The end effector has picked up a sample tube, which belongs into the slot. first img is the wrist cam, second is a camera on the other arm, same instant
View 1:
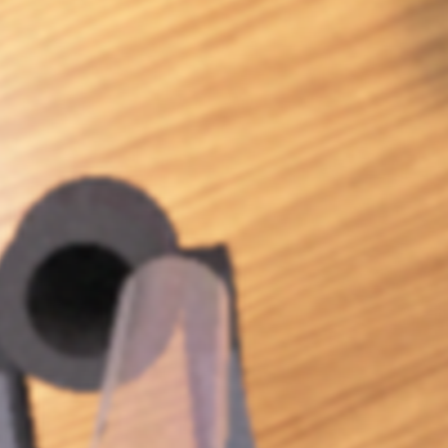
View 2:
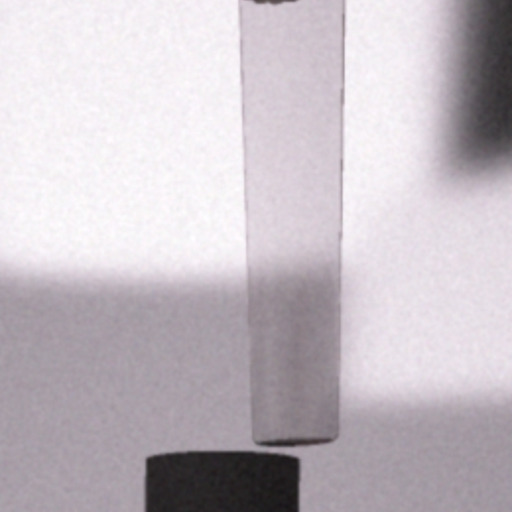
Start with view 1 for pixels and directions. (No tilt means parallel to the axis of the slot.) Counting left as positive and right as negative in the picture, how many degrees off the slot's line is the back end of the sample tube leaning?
3.8°

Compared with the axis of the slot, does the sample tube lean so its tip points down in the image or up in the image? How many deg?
Up, 14.5 degrees

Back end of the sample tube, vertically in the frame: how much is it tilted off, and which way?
14.5°, down

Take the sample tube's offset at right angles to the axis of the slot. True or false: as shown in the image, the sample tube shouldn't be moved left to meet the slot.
False

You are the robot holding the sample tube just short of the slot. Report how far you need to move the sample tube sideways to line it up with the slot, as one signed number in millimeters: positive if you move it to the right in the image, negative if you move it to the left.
-15.1 mm

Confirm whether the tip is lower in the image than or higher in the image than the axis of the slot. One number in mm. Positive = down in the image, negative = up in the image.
0.0
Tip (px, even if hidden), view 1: [175, 304]
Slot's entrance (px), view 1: [84, 300]
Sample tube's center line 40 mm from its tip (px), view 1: [160, 423]
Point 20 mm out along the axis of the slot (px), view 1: [78, 321]
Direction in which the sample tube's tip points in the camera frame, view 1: [0.08, -0.41, 0.91]
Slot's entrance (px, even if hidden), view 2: [221, 461]
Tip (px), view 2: [294, 442]
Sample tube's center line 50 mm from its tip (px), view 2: [292, 164]
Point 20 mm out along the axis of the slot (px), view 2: [223, 365]
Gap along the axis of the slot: 4.0 mm
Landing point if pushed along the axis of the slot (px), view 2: [294, 461]
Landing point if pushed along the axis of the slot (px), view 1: [174, 300]
